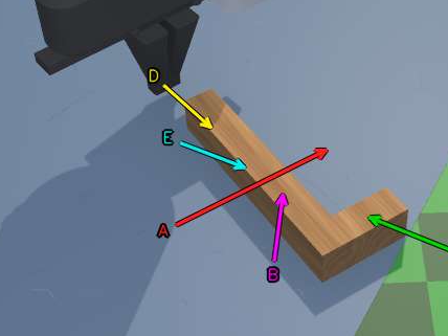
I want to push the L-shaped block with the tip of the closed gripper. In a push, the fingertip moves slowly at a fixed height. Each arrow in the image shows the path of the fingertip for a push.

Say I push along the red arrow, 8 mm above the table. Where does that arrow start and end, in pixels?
From (176, 224) to (325, 150)

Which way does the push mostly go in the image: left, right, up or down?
right

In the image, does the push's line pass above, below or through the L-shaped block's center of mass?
Above it

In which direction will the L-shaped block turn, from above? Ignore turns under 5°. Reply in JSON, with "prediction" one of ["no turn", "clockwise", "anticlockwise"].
{"prediction": "clockwise"}
